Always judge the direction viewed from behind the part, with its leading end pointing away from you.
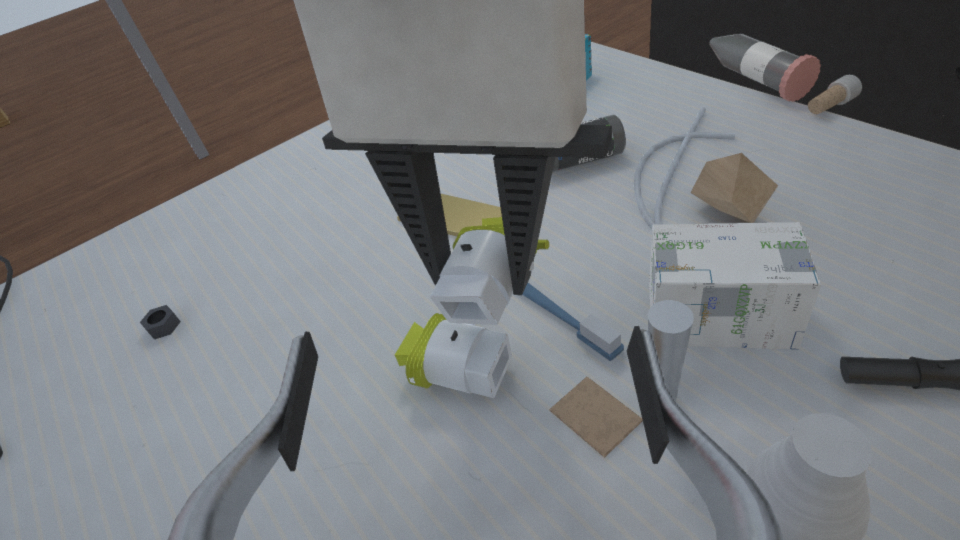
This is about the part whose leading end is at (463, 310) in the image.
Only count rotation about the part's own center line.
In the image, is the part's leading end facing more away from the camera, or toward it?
toward

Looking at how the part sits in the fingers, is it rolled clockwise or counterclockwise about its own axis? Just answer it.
clockwise

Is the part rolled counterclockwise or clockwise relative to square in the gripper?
clockwise
